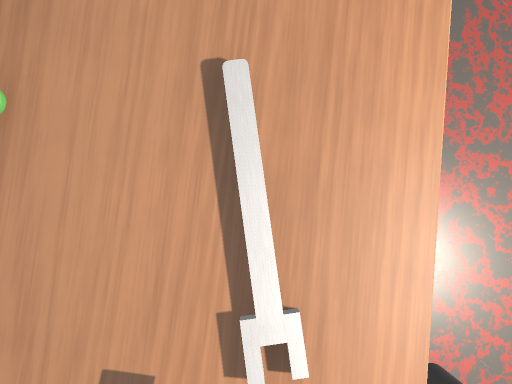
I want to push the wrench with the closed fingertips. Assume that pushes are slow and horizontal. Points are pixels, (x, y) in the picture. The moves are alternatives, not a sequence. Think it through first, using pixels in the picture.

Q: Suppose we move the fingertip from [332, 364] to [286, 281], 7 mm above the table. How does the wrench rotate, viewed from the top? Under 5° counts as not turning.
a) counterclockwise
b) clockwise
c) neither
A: Center of mass: [257, 229]
The line of the push goes through the center of mass.
That leaves almost no lever to turn it.
Answer: c

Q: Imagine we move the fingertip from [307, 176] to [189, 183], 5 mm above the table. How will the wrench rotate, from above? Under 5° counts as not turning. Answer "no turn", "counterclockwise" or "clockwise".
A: Center of mass: [257, 229]
Looking along the push, its line passes 44 mm right of the center of mass.
Pushing on the right turns it counterclockwise.
Answer: counterclockwise
